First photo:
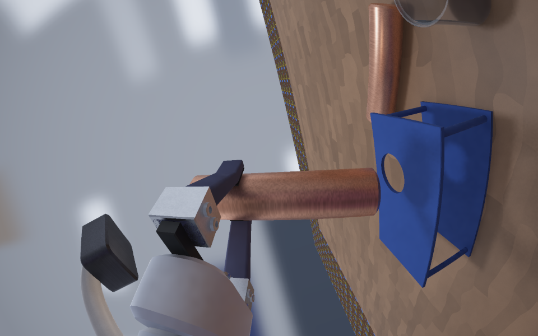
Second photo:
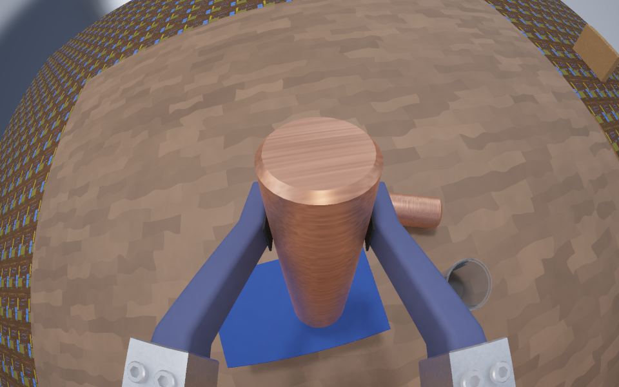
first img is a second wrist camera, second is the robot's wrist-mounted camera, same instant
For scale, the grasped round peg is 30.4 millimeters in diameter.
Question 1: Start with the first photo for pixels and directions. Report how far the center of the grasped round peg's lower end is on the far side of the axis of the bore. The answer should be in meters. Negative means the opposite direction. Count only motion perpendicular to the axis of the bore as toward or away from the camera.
-0.0159

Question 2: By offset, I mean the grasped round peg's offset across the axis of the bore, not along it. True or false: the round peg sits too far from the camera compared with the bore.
False

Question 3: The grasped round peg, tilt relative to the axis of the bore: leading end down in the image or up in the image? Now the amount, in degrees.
down, 15 degrees

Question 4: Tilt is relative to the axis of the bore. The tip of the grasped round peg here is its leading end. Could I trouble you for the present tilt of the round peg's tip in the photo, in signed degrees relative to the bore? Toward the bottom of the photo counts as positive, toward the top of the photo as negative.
+15°

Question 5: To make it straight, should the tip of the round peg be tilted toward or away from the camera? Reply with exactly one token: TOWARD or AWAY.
AWAY

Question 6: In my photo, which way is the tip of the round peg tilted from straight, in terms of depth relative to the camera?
Toward the camera
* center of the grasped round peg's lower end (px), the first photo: [374, 191]
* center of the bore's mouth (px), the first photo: [392, 173]
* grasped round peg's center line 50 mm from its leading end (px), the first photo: [296, 195]
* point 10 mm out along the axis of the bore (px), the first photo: [381, 177]
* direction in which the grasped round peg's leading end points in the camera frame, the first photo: [0.99, -0.05, -0.14]
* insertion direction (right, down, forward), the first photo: [0.96, -0.27, 0.06]
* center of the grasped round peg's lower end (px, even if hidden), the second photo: [318, 304]
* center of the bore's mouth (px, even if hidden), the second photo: [312, 282]
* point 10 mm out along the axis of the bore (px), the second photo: [310, 280]
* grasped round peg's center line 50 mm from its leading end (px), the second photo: [318, 272]
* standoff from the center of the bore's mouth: 0.0260 m
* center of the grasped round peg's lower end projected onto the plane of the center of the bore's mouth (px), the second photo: [321, 304]
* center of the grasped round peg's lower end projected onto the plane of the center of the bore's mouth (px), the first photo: [406, 179]
